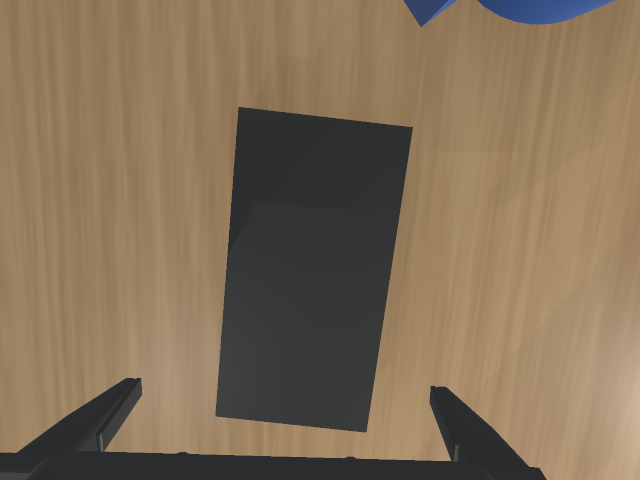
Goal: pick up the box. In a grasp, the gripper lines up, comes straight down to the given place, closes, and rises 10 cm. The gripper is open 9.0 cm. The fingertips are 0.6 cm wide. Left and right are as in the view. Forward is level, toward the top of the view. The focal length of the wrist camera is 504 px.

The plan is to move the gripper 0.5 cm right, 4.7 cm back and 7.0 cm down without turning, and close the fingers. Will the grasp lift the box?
No.

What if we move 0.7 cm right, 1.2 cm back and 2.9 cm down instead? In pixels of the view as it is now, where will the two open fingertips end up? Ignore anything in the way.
(191, 377) and (431, 383)

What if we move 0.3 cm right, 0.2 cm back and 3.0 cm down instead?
(179, 349) and (421, 356)

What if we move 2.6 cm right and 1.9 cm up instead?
(210, 422) and (537, 431)

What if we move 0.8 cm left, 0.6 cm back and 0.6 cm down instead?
(125, 393) and (400, 401)

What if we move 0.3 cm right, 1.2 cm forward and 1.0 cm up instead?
(135, 365) and (448, 374)

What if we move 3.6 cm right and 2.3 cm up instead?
(247, 430) and (583, 439)

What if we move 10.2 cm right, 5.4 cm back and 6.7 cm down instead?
(421, 418) and (614, 423)

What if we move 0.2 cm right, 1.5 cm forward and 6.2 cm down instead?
(194, 280) and (405, 285)
